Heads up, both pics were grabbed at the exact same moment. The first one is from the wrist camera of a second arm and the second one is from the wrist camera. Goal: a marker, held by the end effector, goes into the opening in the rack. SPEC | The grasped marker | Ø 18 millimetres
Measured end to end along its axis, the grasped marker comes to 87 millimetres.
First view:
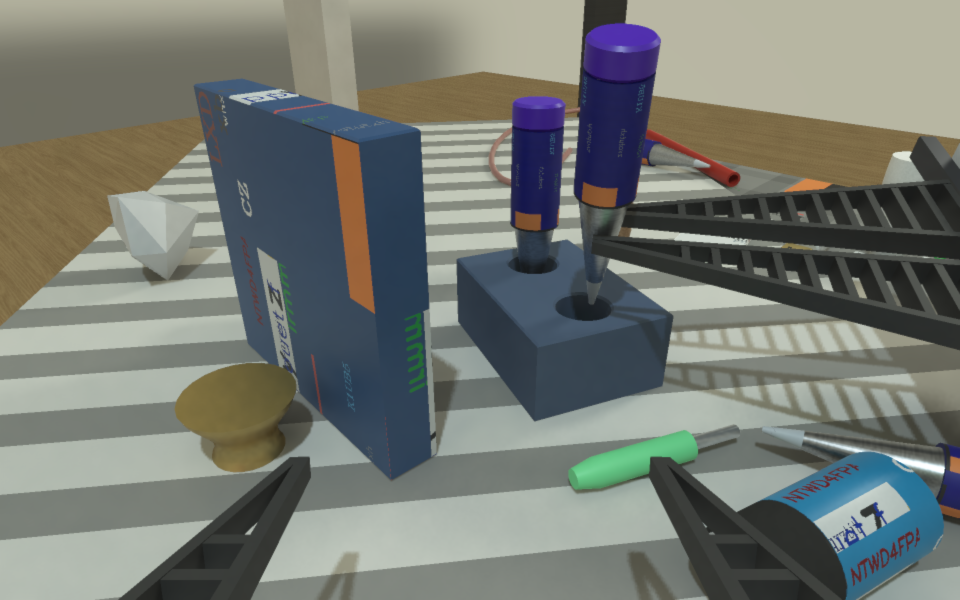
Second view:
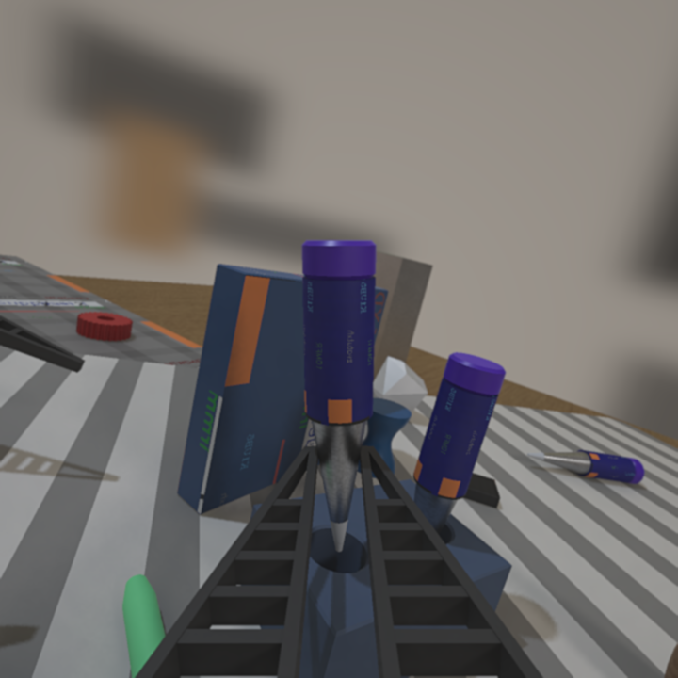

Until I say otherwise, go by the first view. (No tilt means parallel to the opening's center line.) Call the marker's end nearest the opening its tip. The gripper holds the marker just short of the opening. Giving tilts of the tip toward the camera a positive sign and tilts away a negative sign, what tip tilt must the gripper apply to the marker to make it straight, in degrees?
+13.4°
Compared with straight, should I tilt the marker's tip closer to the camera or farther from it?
Closer to the camera.
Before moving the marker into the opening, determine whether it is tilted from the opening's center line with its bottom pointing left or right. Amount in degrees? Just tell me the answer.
Left, 1.3°
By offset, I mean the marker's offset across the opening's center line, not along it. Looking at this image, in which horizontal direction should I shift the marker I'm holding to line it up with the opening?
To the left.
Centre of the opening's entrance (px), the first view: (583, 305)
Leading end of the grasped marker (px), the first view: (591, 302)
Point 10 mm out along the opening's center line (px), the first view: (585, 279)
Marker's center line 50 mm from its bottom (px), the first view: (607, 169)
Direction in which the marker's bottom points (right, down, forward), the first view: [0.03, 0.75, 0.66]
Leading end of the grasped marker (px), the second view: (339, 549)
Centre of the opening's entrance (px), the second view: (337, 547)
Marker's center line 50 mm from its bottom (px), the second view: (339, 385)
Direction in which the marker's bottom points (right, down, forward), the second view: [0.00, 0.97, 0.23]
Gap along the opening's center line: 1.3 mm
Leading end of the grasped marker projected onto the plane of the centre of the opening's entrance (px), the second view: (337, 553)
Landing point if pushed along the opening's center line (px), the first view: (591, 306)
